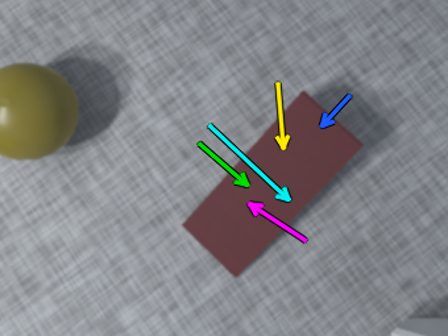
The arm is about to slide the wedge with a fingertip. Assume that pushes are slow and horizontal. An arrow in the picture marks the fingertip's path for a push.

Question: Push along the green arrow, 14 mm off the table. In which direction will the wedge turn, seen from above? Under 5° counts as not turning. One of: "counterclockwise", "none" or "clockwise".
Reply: counterclockwise
